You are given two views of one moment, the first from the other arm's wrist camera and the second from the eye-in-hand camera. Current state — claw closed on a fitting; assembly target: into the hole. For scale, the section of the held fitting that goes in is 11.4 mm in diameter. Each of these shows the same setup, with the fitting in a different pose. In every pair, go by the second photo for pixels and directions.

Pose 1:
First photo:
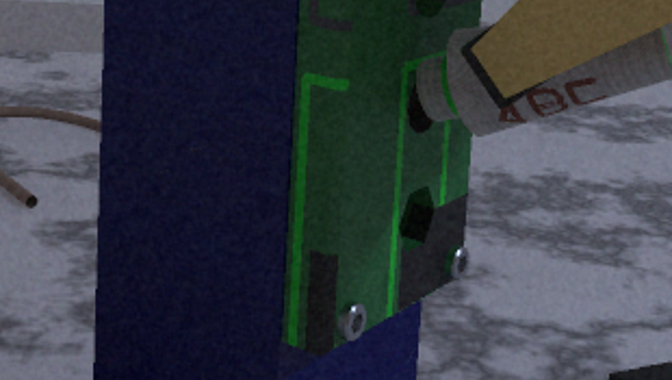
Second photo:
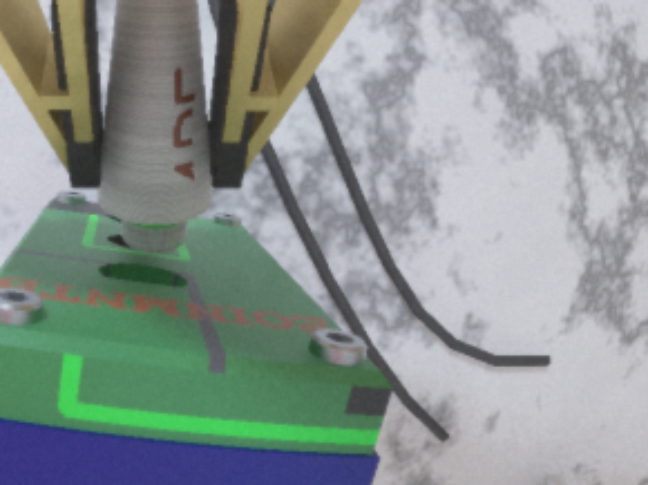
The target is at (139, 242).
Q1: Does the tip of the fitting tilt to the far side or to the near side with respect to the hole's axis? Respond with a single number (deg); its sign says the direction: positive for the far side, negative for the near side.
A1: 21
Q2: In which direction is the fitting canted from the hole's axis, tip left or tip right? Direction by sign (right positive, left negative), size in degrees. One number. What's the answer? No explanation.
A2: 7
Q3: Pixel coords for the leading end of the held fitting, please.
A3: (154, 236)

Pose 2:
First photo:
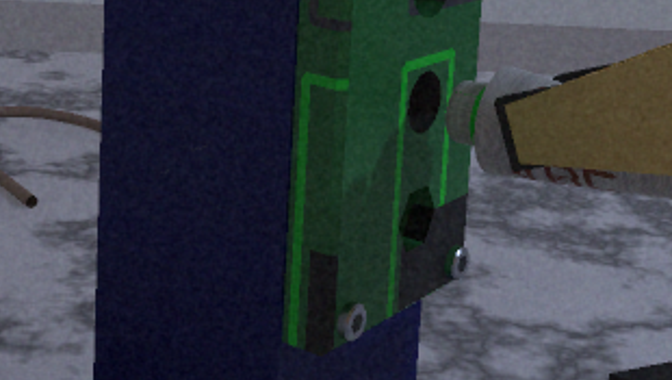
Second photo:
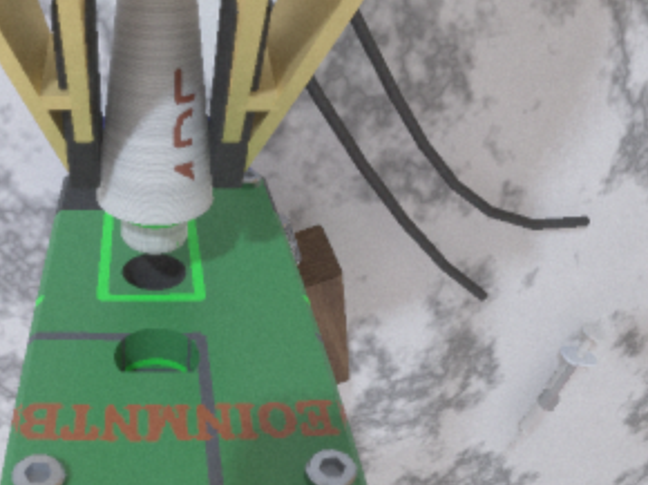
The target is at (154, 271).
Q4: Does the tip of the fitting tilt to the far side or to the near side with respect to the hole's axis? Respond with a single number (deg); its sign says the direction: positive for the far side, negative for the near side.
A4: 0
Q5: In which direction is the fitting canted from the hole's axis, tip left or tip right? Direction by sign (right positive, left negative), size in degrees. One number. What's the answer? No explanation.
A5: 0
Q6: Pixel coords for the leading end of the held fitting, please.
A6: (154, 236)

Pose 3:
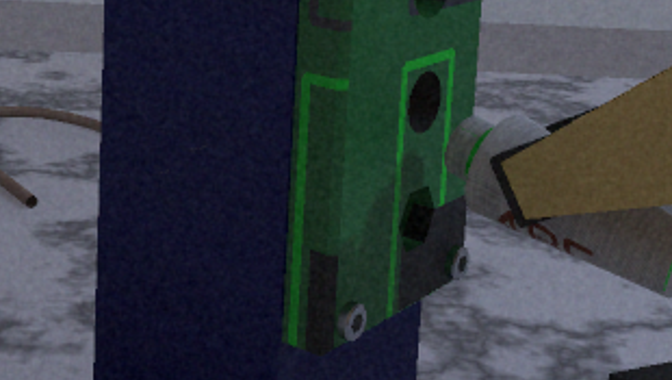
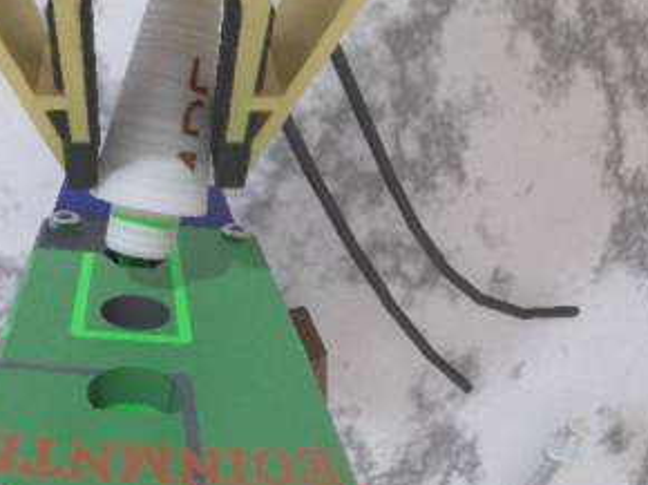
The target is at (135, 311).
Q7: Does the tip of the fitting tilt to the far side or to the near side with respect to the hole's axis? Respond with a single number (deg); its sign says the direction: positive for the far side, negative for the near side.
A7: -12
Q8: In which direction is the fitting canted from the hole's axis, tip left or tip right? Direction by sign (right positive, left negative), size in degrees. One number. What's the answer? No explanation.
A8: -5
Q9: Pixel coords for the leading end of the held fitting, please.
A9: (138, 249)

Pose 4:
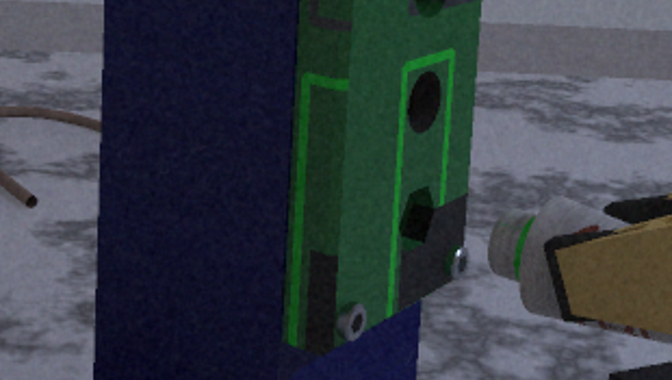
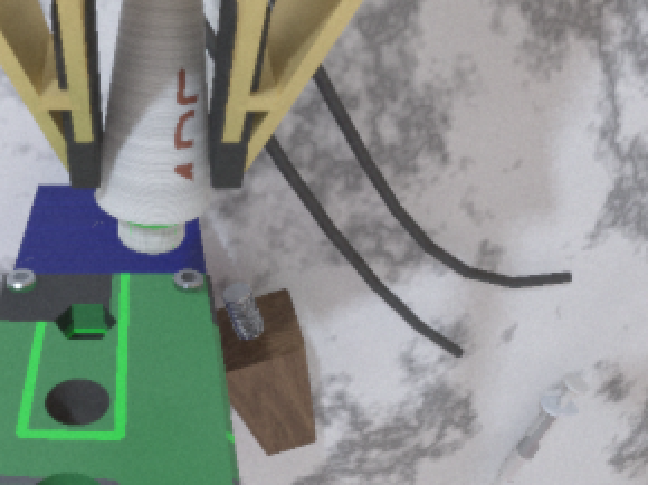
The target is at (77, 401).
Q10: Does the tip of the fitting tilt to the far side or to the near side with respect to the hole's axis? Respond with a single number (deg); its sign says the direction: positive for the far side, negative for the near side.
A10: 0
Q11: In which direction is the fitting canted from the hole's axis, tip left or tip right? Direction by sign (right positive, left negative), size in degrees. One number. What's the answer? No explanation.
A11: -2
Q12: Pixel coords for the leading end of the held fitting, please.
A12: (151, 236)

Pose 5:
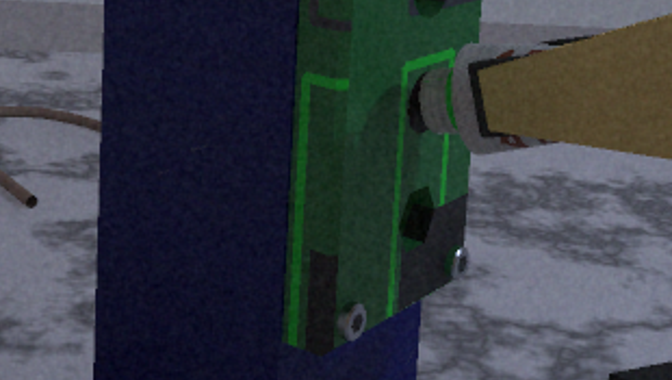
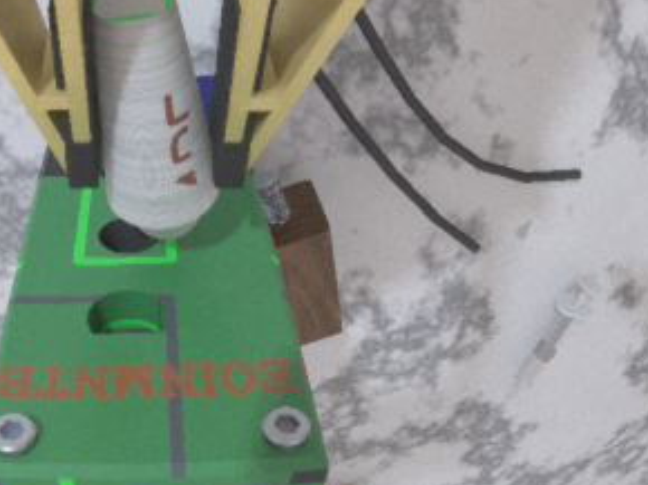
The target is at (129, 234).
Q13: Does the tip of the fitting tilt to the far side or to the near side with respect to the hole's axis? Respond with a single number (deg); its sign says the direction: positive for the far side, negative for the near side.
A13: 14
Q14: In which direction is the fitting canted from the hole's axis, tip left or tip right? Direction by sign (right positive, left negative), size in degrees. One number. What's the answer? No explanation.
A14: 6
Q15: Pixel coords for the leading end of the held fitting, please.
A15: (167, 215)

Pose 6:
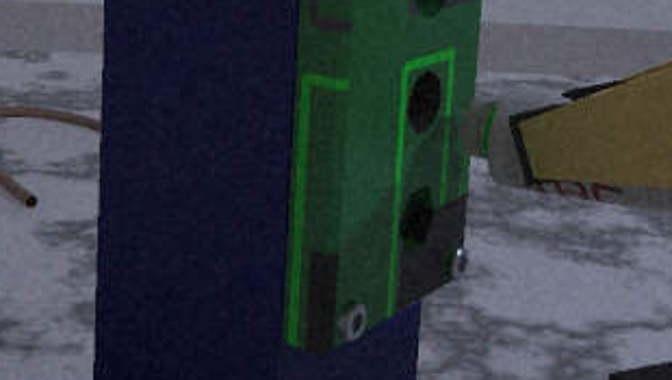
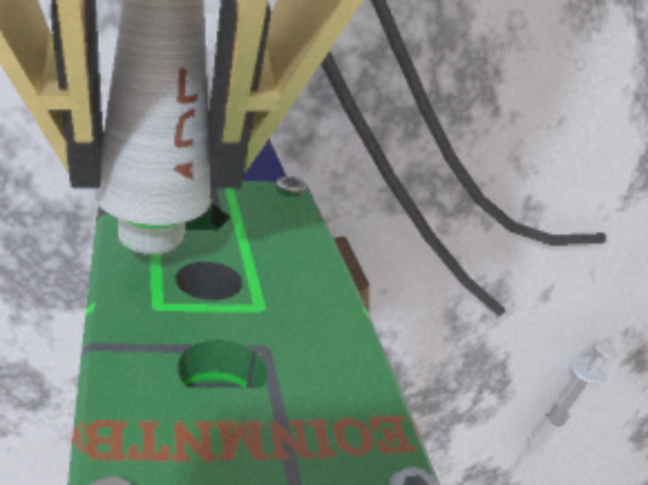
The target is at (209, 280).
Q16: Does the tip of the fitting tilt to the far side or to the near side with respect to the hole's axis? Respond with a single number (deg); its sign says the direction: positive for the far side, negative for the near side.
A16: 0
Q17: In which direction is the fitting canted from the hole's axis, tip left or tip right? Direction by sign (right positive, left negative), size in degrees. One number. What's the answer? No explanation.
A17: -1
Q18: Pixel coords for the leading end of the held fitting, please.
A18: (150, 237)
